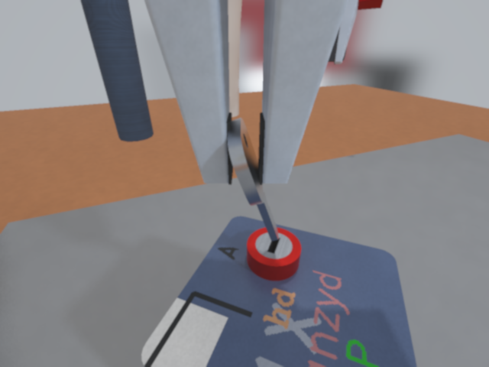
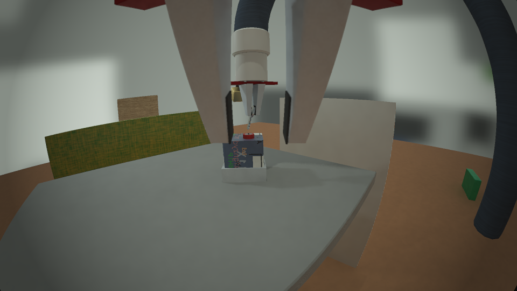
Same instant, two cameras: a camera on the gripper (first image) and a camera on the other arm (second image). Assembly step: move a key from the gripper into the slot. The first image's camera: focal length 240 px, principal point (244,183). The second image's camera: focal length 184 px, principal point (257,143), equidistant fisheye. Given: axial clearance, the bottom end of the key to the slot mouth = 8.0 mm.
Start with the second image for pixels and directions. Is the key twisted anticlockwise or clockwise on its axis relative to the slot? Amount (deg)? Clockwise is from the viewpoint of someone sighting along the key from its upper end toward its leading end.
anticlockwise, 21°
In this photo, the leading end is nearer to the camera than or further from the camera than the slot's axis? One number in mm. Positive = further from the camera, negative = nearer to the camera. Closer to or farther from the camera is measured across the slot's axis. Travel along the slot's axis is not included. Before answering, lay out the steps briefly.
The second image: leading end at (247,129), slot at (248,133)
The first image: leading end at (275,235), slot at (273,244)
Let g be the gap along the axis, d the offset away from the second image's camera, and s the offset to the right in the second image
s ≈ -0.9 mm
In the second image it looks 8.4 mm out along the axis: 0.98 g + 0.18 d = 8.4
In the first image it looks 3.3 mm out along the axis: 0.72 g - 0.69 d + 0.13 s = 3.3
Solving: g = 8.0 mm, d = 3.3 mm
=> +3.3
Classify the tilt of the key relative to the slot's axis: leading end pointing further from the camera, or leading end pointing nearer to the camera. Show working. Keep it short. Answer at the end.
If it were straight, the key would be seen about 81° from end-on
It's seen about 95° from end-on
Its upper end leans 95 - 81 = 14° further from the camera, so its leading end points nearer to the camera
=> nearer
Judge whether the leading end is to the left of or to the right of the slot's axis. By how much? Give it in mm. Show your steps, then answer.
Leading end at (247,129), slot at (248,133)
Gap along the axis ≈ 8.0 mm
Pushed straight in, it lands at (248,133)
Its miss has a component of 0.5 px to the left
Scale that way ≈ 0.52 px/mm
Offset = 0.5 / 0.52 = 1.0 mm
=> left, 1.0 mm
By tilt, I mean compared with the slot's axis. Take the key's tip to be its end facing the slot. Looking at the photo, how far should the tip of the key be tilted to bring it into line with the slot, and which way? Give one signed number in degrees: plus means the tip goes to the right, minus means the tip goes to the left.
14°
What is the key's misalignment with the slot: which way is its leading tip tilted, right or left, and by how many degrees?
Left, 14 degrees
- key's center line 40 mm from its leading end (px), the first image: (241,147)
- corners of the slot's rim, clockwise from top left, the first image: (273,236), (280,238), (274,253), (266,251)
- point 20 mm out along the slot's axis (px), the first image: (276,204)
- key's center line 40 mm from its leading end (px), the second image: (252,109)
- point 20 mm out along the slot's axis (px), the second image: (248,123)
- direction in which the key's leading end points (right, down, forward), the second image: [-0.20, 0.98, -0.02]
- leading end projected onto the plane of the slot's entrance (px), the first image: (274,251)
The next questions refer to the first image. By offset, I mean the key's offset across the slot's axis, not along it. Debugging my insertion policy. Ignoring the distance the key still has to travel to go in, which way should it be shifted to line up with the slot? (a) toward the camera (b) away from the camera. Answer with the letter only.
b
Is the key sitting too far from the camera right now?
No
